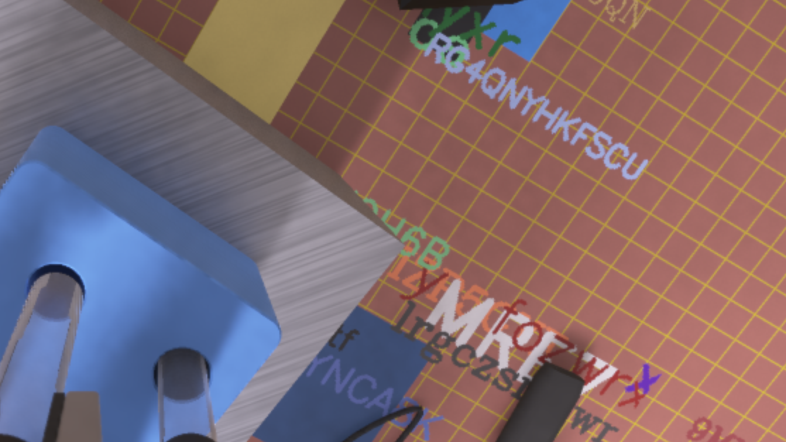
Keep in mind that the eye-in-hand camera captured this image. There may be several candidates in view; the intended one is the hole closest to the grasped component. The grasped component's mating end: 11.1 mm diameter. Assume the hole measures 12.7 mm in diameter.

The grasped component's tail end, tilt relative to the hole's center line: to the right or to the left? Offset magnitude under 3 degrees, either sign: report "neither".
neither
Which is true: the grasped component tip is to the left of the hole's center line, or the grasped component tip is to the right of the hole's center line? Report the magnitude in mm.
Right, 0.4 mm
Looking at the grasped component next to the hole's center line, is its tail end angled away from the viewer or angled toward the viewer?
Toward
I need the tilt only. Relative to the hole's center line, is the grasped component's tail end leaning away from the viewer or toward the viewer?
Toward
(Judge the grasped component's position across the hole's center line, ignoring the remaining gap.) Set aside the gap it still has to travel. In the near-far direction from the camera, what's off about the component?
It's too near the camera.
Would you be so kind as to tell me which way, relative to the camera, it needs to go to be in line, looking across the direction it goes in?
Away from the camera
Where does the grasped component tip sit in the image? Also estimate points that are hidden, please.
(56, 297)
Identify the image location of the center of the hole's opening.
(55, 292)
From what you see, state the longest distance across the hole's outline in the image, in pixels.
59 px
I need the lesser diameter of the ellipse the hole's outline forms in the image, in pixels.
55 px
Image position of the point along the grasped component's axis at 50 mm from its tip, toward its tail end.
(26, 395)
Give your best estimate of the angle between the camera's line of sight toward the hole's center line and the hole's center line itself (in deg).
20 degrees
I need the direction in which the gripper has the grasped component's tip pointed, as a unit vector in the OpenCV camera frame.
[0.00, -0.23, 0.97]
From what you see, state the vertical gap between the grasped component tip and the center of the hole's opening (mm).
11.4 mm
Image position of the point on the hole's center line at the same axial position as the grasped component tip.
(50, 310)
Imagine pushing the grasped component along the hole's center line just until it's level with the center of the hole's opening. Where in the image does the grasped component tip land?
(61, 279)
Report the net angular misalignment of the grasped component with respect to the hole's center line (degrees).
2 degrees
